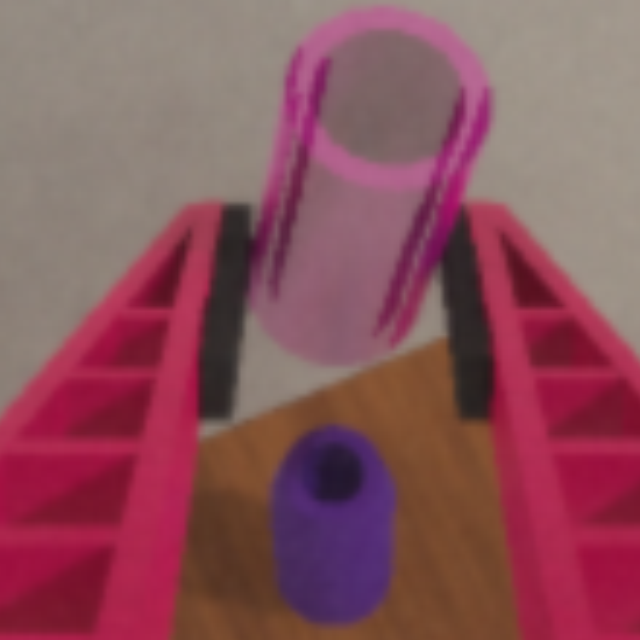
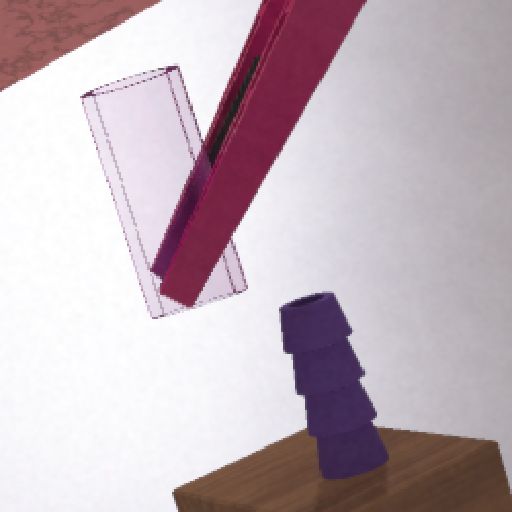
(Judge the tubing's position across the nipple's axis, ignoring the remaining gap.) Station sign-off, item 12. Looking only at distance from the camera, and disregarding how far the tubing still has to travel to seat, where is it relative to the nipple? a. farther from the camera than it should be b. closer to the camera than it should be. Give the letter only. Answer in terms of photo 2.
b
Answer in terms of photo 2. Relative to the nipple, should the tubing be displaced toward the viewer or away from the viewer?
Away from the viewer
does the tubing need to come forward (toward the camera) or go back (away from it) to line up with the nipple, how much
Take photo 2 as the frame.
back, 1 mm
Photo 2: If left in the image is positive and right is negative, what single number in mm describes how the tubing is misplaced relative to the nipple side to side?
+15 mm
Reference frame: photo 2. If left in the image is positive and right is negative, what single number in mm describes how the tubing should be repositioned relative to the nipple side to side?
-15 mm
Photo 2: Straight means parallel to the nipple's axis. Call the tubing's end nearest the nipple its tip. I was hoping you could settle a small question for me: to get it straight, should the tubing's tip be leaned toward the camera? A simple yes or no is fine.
No
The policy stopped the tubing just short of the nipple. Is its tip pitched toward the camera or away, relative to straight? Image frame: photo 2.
Its tip is pitched toward the camera.
